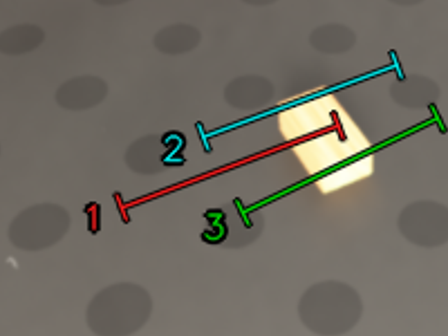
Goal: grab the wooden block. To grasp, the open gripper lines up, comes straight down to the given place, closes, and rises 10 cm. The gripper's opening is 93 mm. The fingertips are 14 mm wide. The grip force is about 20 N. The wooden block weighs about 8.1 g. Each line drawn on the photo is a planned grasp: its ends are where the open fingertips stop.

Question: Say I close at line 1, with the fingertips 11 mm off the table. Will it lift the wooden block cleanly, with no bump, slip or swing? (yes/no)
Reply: no
